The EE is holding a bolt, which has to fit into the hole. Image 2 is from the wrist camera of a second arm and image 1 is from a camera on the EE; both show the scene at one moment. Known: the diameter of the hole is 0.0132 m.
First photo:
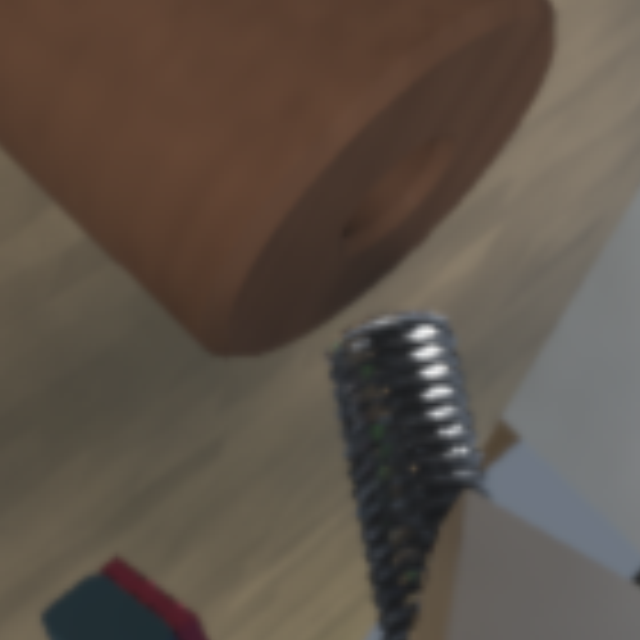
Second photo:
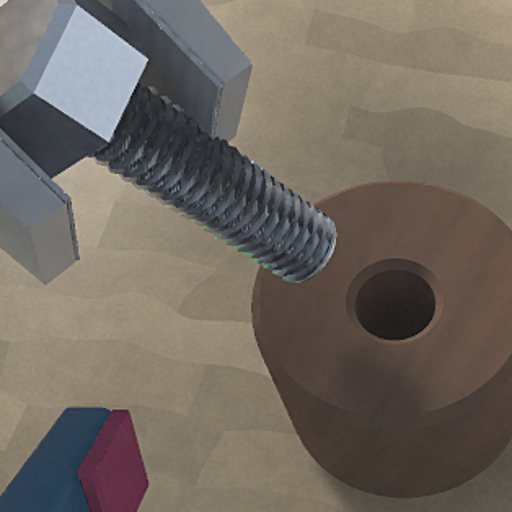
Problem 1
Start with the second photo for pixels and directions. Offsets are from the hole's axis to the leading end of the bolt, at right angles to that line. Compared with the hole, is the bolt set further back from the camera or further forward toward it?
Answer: Further back
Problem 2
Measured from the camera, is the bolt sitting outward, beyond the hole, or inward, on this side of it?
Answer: Outward
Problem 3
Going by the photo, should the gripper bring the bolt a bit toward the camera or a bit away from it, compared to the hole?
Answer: A bit toward the camera, 5.2 mm.
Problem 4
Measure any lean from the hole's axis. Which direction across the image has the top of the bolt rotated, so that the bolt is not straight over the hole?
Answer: Left
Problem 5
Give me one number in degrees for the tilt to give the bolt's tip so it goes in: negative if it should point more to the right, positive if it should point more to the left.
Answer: +33°
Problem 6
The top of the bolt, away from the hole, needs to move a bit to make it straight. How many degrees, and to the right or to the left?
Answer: 33° to the right
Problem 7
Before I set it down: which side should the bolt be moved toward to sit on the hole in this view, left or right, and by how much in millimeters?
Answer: Right, 11.4 millimeters
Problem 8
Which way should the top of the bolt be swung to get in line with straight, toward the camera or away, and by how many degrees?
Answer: Toward the camera, 10°
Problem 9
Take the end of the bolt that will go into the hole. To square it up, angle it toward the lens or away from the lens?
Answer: Away from the lens
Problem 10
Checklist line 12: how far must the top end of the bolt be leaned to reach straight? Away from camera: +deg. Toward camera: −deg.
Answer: -10°
